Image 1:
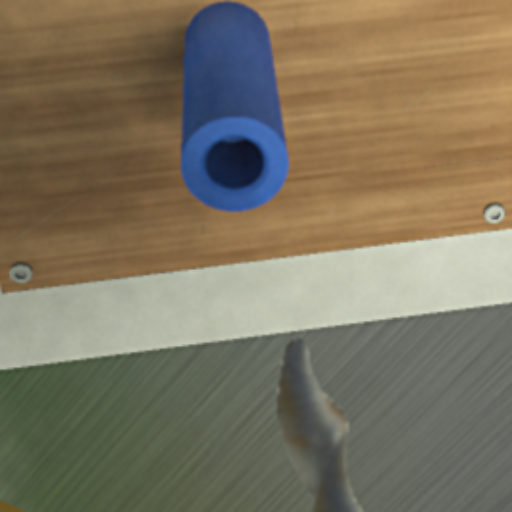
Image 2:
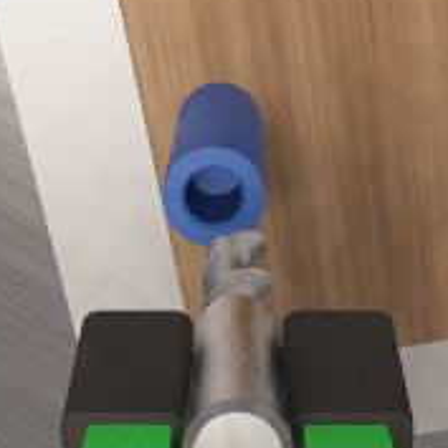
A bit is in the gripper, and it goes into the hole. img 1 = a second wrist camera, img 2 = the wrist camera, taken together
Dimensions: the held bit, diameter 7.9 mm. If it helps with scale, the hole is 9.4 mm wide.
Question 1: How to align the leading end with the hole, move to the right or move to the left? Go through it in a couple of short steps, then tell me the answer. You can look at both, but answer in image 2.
Leading end at (237, 247), hole at (213, 197)
Gap along the axis ≈ 43.7 mm
Pushed straight in, it lands at (239, 158)
Its miss has a component of 23.8 px to the right
Scale that way ≈ 6.22 px/mm
Offset = 23.8 / 6.22 = 3.8 mm
Final answer: left

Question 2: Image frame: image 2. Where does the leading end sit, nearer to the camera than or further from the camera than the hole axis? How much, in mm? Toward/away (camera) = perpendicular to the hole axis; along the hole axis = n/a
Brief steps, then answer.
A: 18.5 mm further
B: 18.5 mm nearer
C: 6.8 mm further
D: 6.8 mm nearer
Image 2: leading end at (237, 247), hole at (213, 197)
Image 1: leading end at (294, 363), hole at (235, 165)
Let g be the gap along the axis, d the offset away from image 2's camera, and s the offset to the right in image 2
s ≈ 3.8 mm
In image 2 it looks 6.0 mm out along the axis: 0.29 g + 0.96 d - 0.03 s = 6.0
In image 1 it looks 24.9 mm out along the axis: 0.47 g - 0.15 d + 0.87 s = 24.9
Solving: g = 43.8 mm, d = -6.8 mm
Final answer: D

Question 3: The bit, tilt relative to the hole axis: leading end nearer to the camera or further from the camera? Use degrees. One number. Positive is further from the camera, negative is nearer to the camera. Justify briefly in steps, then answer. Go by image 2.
Leading end at (237, 247)
50 mm back along its center line: (237, 367)
If it were straight, that would be at (234, 430)
The difference has a component of 60.9 px nearer to the camera
At about 10.22 px/mm, that's 60.9 / 10.22 = 6.0 mm
Its back end leans asin(6.0 / 50) = 7° that way, so its leading end points further from the camera
Final answer: +7
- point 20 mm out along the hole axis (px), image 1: (239, 232)
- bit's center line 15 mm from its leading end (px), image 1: (320, 447)
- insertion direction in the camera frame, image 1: [-0.12, -0.47, 0.88]
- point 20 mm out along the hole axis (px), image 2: (209, 236)
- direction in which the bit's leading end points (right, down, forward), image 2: [0.00, -0.31, 0.95]
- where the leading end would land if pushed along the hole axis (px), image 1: (274, 190)
